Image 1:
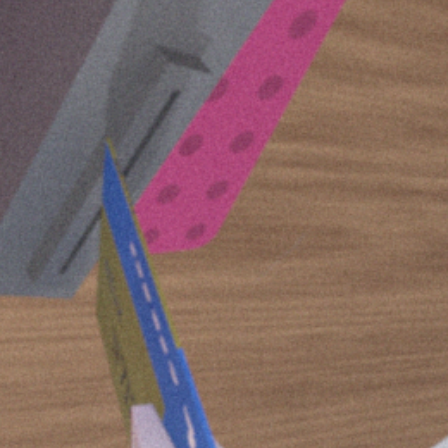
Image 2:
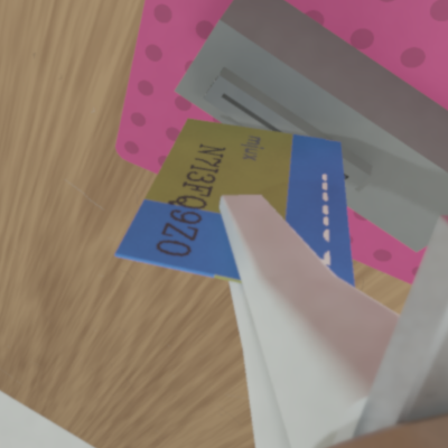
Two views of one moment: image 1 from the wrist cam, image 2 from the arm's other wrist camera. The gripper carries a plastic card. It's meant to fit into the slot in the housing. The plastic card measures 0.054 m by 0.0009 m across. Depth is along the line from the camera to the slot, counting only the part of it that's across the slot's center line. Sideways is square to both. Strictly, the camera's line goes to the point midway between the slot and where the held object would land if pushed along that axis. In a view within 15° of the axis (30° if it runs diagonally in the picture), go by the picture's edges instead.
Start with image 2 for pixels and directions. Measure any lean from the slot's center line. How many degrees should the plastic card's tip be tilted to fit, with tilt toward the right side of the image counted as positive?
5°
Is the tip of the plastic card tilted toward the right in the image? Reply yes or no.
no
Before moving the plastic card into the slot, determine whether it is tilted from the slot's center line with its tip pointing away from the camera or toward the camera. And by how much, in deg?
away, 12°
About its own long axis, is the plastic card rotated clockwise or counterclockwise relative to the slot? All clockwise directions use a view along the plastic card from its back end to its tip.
counterclockwise
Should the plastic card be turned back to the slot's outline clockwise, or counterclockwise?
clockwise
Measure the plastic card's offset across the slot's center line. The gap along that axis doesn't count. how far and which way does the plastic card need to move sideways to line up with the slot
8.6 mm right
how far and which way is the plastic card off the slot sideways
8.6 mm left
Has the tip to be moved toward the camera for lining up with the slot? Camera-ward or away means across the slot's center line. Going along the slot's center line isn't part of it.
no
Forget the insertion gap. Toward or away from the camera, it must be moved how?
Away from the camera
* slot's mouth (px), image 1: (112,192)
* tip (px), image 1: (101,236)
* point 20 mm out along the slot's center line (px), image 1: (147,252)
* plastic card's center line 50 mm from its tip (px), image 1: (148,398)
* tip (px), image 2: (261,130)
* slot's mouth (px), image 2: (285,136)
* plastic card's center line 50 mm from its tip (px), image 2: (246,199)
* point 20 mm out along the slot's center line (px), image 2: (273,169)
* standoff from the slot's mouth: 5.2 mm
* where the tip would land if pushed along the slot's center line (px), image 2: (265,122)
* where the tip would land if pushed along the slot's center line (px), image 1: (93,221)
